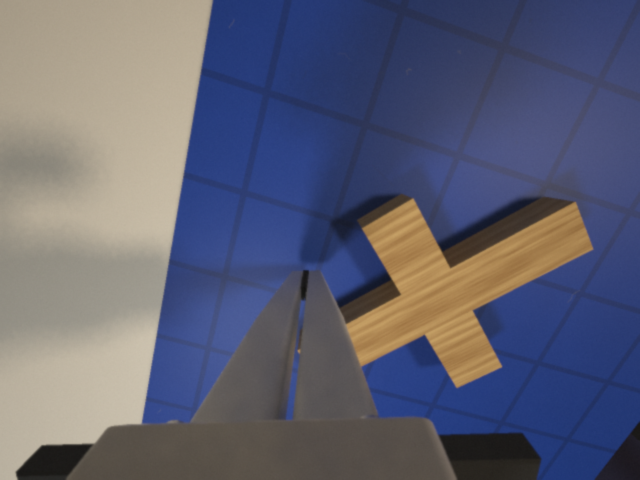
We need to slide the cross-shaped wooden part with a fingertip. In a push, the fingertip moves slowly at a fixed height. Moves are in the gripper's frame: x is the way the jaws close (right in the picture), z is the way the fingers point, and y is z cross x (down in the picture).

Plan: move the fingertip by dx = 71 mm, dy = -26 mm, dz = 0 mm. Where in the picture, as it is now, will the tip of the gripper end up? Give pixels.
(439, 225)

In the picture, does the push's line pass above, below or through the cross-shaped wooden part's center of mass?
Above it

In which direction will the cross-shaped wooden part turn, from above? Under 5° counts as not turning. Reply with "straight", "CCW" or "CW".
CW
